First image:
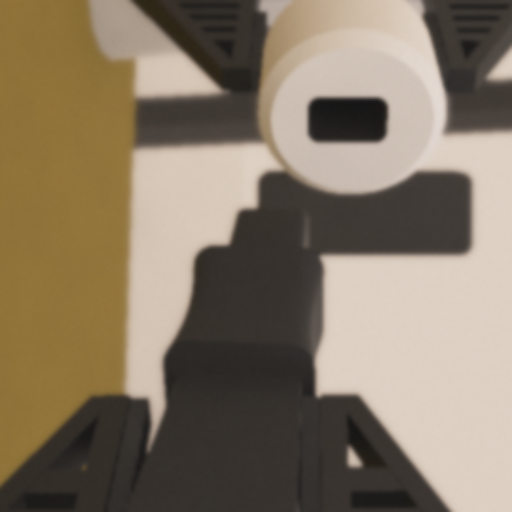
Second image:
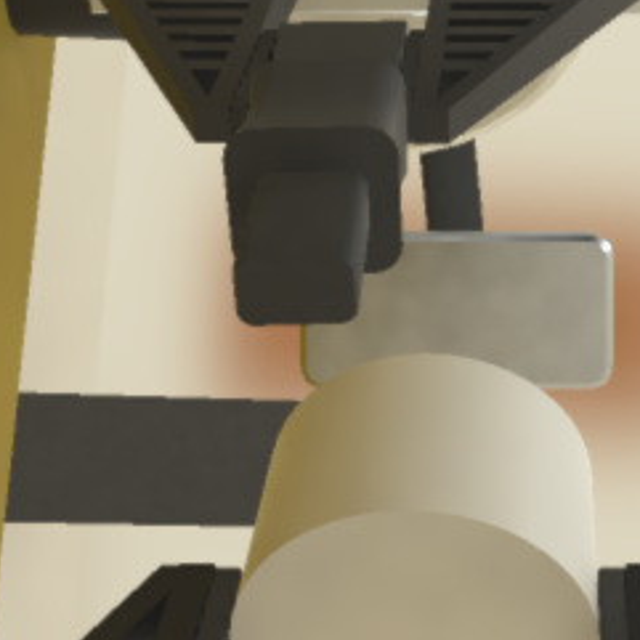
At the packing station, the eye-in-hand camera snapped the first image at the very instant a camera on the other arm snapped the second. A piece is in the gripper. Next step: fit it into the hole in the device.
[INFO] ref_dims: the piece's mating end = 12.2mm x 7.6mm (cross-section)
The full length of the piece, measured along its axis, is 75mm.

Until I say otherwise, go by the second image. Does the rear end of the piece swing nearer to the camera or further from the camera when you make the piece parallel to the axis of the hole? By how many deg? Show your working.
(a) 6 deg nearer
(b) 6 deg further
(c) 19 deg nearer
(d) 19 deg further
Tip at (295, 293)
50 mm back along its center line: (333, 112)
If it were straight, that would be at (353, 80)
The difference has a component of 34.9 px further from the camera
At about 6.85 px/mm, that's 34.9 / 6.85 = 5.1 mm
Its rear end leans asin(5.1 / 50) = 6° that way, so its tip points nearer to the camera
So: a
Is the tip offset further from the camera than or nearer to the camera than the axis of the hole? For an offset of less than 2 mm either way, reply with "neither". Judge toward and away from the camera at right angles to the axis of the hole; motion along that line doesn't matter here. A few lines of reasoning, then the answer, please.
Tip at (295, 293), hole at (425, 470)
Gap along the axis ≈ 6.3 mm
Pushed straight in, it lands at (285, 330)
Its miss has a component of 115.4 px nearer to the camera
Scale that way ≈ 8.07 px/mm
Offset = 115.4 / 8.07 = 14.3 mm
So: Nearer
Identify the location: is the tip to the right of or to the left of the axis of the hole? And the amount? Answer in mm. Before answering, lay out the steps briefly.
Tip at (295, 293), hole at (425, 470)
Gap along the axis ≈ 6.3 mm
Pushed straight in, it lands at (285, 330)
Its miss has a component of 162.8 px to the left
Scale that way ≈ 10.27 px/mm
Offset = 162.8 / 10.27 = 15.9 mm
So: 15.9 mm left
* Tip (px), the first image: (272, 226)
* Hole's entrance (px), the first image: (347, 120)
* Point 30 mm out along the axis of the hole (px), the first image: (355, 223)
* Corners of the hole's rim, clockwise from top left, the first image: (308, 97), (388, 97), (386, 142), (308, 142)
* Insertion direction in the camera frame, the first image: [-0.01, -0.48, 0.88]
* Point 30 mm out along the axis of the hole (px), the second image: (443, 303)
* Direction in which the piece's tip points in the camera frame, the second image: [0.06, 0.42, -0.91]
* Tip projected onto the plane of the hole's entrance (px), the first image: (273, 206)
